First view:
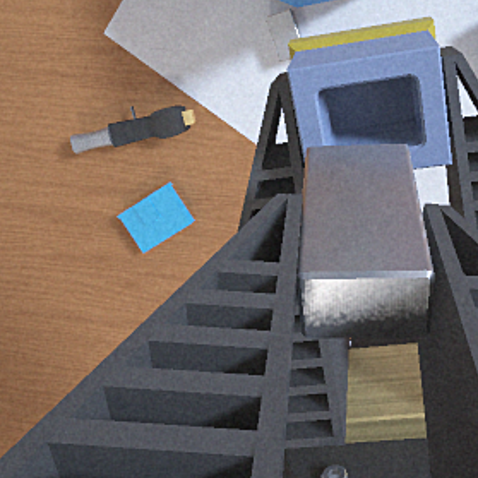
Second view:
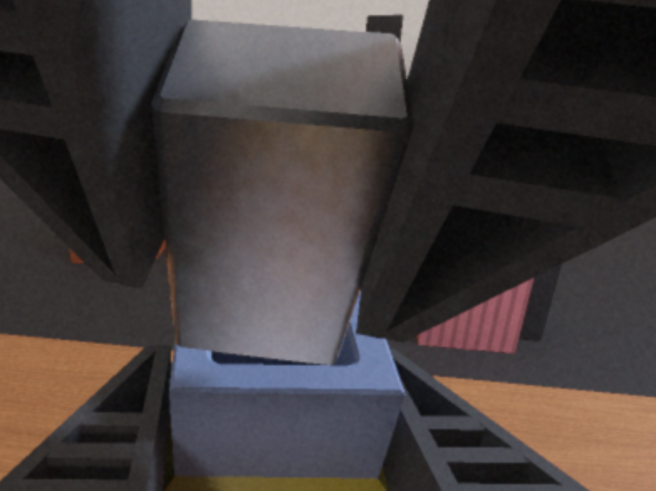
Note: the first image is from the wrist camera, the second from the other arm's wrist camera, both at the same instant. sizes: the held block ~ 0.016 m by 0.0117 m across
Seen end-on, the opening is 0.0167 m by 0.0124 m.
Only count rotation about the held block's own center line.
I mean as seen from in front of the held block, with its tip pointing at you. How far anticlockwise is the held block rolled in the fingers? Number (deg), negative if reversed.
-7

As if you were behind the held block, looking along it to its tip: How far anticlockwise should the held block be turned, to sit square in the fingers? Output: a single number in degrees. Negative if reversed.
-7

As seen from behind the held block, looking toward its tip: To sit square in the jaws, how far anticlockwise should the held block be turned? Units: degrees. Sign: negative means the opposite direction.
-7
